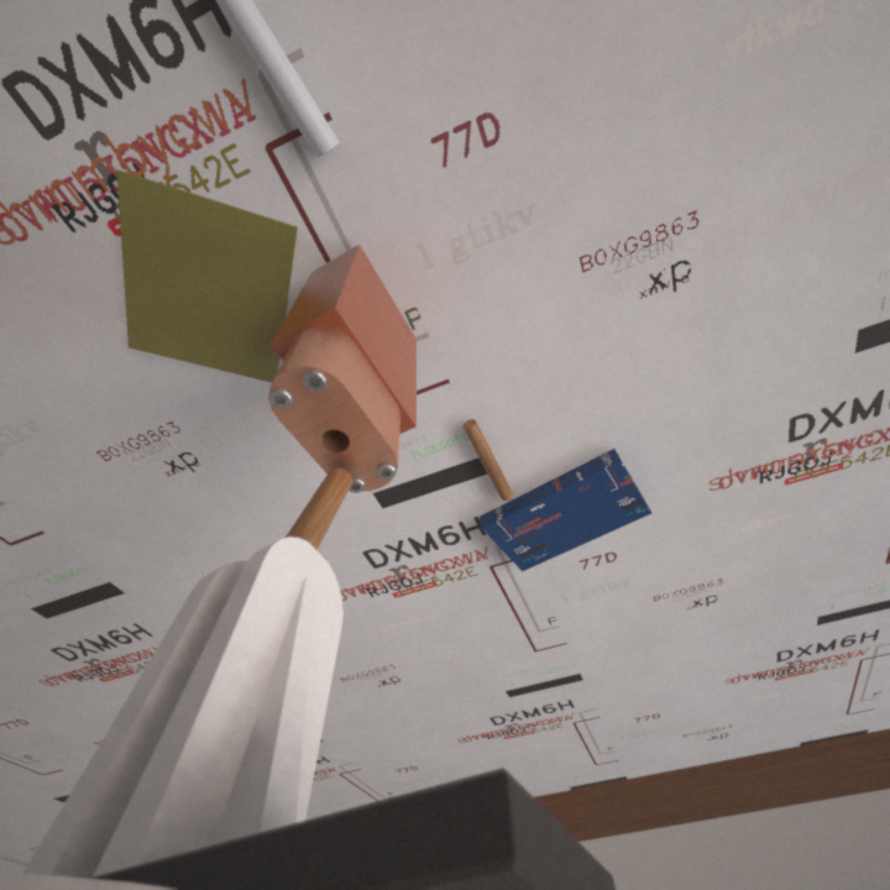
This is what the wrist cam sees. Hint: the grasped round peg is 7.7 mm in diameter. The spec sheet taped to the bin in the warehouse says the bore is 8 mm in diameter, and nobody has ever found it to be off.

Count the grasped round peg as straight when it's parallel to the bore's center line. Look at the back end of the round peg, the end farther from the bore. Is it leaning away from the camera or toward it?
Toward it

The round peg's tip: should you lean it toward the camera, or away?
toward

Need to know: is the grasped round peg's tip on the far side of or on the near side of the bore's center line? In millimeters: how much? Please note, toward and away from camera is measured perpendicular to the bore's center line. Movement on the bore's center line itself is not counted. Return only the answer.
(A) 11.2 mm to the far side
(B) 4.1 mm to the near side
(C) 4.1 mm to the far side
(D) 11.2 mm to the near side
A

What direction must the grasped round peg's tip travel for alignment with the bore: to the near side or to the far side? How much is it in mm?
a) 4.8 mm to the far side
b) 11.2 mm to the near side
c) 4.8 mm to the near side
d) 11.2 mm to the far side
b

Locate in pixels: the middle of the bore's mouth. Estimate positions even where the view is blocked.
(335, 441)

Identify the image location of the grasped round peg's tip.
(339, 480)

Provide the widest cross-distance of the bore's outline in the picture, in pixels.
29 px

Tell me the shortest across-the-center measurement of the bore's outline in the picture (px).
23 px

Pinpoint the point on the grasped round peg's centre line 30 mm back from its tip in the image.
(305, 536)

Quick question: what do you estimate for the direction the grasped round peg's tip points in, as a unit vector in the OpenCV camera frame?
[0.05, -0.37, 0.93]

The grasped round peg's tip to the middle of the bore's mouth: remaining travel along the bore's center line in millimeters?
3.2 mm

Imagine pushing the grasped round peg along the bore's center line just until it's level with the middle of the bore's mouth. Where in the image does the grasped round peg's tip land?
(340, 473)

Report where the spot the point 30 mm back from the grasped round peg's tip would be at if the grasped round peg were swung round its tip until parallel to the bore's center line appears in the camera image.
(322, 562)
